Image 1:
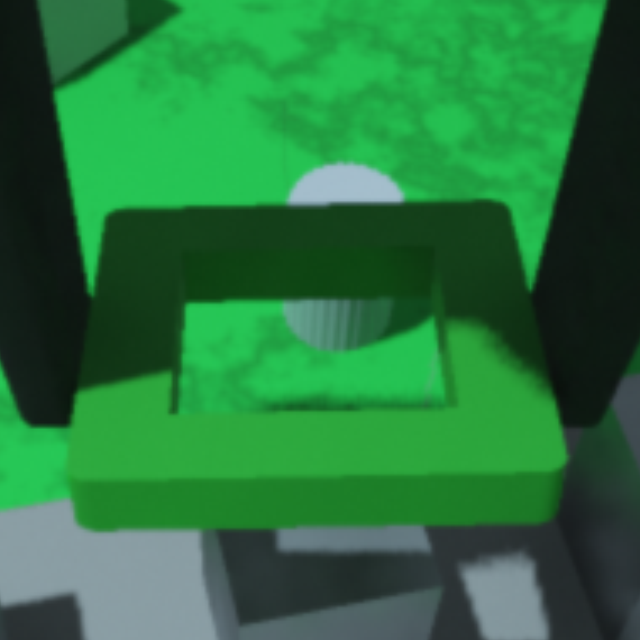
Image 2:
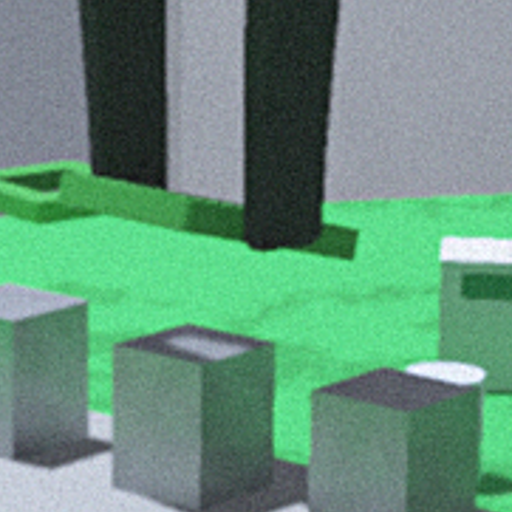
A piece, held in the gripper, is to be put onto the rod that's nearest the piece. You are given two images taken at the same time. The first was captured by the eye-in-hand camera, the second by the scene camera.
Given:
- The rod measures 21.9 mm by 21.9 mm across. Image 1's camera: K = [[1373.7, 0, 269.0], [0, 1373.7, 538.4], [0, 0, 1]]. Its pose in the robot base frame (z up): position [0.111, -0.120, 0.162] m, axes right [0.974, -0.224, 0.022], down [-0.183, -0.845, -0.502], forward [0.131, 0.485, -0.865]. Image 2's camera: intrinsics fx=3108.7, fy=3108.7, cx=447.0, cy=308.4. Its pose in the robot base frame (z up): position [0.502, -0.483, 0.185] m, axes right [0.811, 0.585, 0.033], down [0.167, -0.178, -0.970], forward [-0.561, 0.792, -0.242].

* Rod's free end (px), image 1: (317, 517)
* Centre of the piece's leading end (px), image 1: (311, 377)
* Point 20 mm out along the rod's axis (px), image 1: (328, 409)
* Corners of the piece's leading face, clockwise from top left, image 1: (112, 259), (502, 250), (561, 525), (72, 534)
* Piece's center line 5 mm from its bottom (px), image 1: (310, 334)
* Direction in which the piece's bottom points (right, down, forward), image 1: [0.03, 0.70, 0.71]
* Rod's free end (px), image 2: (194, 343)
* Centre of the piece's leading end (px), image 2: (205, 232)
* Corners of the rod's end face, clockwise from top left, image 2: (112, 343), (188, 322), (276, 342), (201, 364)
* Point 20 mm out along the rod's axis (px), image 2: (196, 239)
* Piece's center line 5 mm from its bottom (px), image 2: (210, 206)
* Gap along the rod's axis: 21 mm
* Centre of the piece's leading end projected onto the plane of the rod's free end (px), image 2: (203, 338)
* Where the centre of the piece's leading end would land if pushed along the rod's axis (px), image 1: (301, 491)
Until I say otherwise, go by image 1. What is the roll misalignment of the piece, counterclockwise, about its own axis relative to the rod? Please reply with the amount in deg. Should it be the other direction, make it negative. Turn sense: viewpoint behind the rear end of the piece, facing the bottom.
-13
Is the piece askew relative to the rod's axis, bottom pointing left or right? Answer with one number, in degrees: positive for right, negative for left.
4
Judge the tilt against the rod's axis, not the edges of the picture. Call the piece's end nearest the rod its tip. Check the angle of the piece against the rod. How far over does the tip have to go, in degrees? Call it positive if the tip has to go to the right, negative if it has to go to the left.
-4°
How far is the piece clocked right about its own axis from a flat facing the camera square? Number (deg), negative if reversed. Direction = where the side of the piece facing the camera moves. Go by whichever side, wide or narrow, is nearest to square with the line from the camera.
1
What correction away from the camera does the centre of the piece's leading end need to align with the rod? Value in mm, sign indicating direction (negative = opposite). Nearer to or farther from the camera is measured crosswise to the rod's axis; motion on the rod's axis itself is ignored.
-3
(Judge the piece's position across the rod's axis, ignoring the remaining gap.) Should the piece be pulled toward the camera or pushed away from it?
pulled
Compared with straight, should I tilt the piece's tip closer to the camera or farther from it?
Farther from the camera.
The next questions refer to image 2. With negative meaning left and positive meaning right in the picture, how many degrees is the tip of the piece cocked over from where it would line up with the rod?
-10°
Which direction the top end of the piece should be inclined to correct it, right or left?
It should be inclined to the left.
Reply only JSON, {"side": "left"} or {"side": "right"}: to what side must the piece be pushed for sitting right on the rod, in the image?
{"side": "left"}
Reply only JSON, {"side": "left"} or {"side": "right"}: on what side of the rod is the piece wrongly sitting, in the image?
{"side": "right"}
